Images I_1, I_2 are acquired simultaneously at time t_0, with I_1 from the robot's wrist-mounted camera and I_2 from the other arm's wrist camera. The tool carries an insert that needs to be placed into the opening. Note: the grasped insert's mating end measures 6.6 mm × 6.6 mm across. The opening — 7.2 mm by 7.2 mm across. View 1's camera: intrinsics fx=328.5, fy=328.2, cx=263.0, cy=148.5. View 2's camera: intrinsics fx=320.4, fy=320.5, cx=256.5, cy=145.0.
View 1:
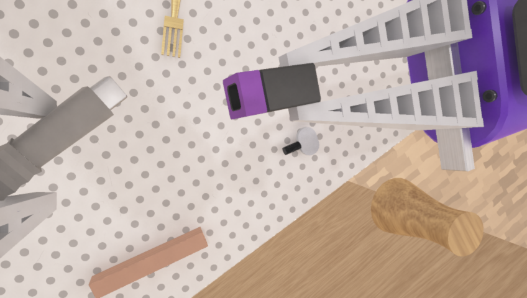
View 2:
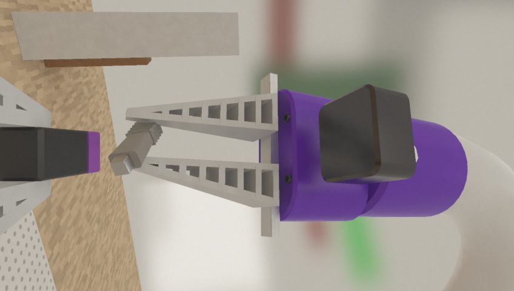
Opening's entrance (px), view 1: [233, 97]
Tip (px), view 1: [116, 86]
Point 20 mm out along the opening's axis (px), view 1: [166, 108]
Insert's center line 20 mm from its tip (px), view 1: [47, 138]
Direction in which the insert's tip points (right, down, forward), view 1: [0.65, -0.67, 0.35]
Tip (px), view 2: [119, 168]
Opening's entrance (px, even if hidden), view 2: [80, 151]
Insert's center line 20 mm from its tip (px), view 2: [136, 145]
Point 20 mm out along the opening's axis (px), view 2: [109, 150]
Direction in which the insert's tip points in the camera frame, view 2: [-0.02, 0.49, -0.87]
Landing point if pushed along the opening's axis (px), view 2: [77, 176]
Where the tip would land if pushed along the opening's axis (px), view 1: [227, 72]
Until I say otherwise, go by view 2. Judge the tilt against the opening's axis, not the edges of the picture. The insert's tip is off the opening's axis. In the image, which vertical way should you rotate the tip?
Up
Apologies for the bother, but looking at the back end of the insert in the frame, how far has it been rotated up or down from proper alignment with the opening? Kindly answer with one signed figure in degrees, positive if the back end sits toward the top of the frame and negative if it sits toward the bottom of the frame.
+29.0°
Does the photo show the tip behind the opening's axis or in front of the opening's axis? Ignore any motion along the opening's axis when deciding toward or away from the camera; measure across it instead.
Behind
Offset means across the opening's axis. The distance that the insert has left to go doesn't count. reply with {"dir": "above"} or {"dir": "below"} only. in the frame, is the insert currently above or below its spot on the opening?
{"dir": "below"}
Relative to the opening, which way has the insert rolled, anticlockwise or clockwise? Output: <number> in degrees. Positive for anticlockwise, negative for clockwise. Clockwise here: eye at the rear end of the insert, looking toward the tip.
-10.8
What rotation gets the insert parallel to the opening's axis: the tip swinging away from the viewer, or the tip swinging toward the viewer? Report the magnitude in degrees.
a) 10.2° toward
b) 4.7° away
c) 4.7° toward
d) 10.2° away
c
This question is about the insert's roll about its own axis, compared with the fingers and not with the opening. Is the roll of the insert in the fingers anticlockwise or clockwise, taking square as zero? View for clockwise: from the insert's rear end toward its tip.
Clockwise
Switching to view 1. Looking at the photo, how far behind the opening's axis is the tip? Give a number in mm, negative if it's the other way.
2
